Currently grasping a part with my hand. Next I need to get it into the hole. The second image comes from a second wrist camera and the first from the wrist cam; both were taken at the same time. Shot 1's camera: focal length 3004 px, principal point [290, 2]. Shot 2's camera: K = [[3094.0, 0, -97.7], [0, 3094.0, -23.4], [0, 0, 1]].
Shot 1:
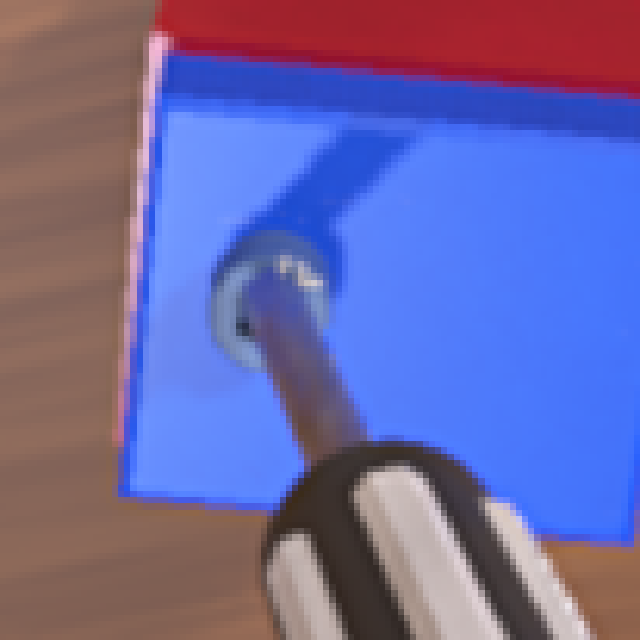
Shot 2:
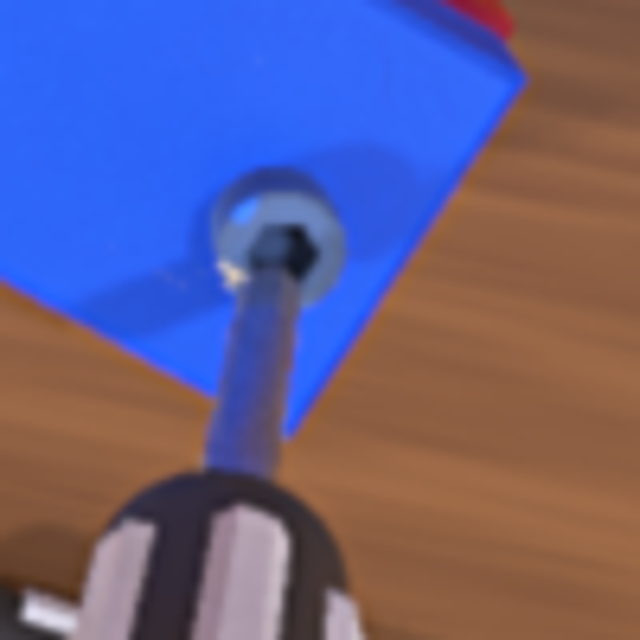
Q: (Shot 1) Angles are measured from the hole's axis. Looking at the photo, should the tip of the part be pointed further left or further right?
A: It should be pointed further right.
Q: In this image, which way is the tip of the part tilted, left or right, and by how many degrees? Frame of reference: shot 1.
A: Left, 8 degrees
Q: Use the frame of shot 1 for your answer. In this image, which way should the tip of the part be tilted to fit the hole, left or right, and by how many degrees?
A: Right, 8 degrees
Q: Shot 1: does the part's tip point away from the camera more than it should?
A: yes
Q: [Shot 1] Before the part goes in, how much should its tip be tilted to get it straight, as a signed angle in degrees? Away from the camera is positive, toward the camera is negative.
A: -3°
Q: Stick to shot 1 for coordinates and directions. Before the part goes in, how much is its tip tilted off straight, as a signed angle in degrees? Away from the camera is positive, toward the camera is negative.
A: +3°
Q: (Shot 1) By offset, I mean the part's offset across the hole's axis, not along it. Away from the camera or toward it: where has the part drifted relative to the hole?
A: Toward it
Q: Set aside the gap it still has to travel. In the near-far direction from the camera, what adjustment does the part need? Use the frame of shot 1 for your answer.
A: Move it farther from the camera.
